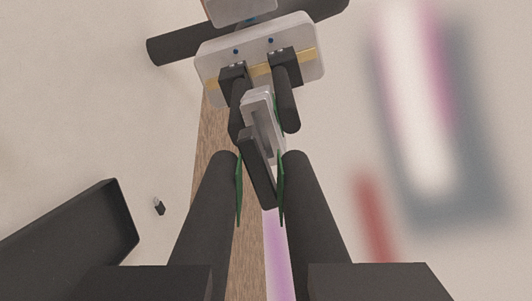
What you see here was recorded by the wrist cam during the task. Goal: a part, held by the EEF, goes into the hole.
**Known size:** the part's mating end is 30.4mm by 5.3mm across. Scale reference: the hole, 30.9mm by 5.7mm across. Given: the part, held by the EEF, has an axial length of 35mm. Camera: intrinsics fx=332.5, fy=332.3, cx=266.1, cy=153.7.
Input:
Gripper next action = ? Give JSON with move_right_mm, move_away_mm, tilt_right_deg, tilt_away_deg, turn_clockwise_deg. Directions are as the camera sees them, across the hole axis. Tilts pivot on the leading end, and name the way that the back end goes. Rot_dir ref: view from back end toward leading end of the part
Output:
{"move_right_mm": 0.7, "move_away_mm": -0.1, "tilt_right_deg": -3, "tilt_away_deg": 1, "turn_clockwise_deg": 2}
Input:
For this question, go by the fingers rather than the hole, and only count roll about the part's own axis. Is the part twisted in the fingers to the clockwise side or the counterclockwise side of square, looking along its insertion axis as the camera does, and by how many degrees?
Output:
the counterclockwise side, 19 degrees
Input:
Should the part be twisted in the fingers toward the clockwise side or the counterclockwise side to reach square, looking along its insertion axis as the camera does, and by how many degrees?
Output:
the clockwise side, 19 degrees
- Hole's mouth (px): (262, 135)
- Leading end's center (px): (258, 149)
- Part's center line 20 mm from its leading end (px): (258, 163)
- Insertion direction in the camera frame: [0.04, -0.32, 0.95]
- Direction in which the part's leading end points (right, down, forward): [-0.02, -0.32, 0.95]
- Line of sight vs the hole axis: 16°
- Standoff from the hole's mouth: 28.5 mm
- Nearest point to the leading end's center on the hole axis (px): (260, 149)
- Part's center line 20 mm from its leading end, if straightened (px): (256, 163)
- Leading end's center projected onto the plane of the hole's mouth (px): (261, 135)
